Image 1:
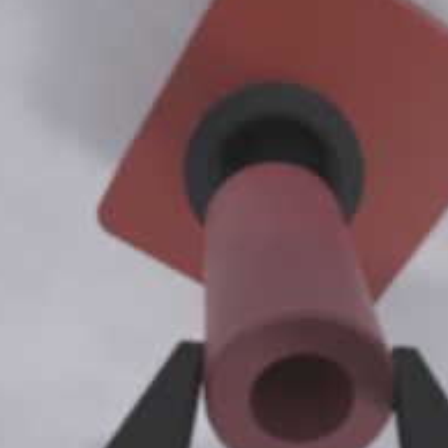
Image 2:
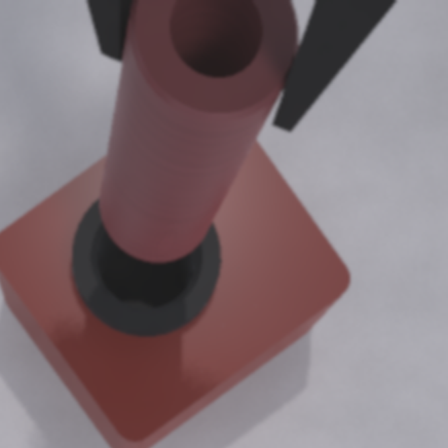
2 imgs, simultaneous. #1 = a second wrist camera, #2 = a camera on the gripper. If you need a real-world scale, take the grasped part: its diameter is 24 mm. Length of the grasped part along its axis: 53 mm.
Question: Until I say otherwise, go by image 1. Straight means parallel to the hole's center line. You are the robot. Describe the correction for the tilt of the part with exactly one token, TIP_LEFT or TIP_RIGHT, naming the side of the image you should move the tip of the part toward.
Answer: TIP_RIGHT
